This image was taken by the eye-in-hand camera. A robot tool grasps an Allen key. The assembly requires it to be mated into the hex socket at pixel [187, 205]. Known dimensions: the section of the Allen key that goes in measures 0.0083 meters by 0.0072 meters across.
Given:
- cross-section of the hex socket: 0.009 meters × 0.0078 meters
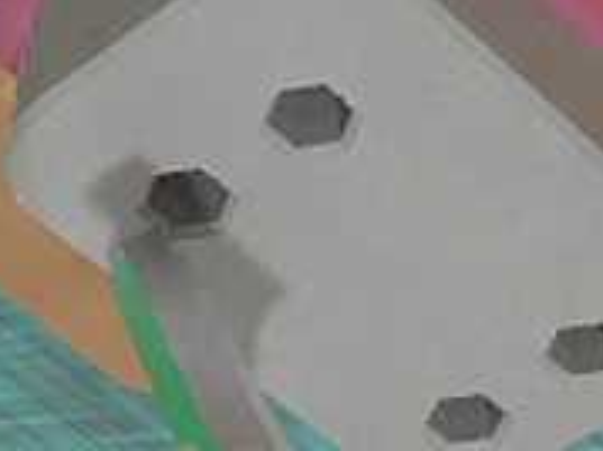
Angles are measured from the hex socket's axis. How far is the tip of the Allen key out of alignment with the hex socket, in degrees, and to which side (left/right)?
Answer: 17 degrees, left
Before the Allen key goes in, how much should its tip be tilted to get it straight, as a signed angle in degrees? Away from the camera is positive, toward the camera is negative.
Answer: -25°
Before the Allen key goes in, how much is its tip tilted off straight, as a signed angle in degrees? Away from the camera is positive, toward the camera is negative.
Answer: +25°
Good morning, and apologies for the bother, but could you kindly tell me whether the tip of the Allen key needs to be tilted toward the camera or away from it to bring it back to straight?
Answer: Toward
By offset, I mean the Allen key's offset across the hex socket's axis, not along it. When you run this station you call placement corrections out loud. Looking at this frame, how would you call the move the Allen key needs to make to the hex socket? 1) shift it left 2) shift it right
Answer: 2
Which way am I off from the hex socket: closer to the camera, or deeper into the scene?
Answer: Deeper into the scene.
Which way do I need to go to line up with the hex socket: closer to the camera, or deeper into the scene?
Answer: Closer to the camera.
